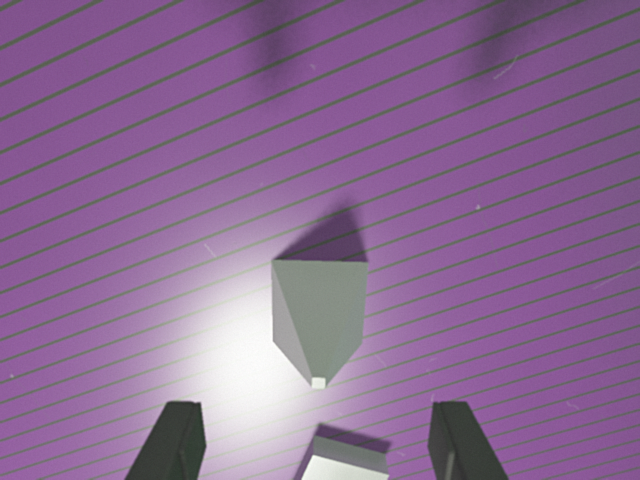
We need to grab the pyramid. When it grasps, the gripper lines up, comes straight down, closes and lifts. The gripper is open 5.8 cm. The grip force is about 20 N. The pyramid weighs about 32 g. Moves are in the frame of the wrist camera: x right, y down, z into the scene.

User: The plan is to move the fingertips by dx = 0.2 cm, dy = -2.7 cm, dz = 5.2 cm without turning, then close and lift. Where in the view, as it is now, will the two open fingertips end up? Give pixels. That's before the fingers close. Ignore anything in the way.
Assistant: (245, 294) and (400, 295)

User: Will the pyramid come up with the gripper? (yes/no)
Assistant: no
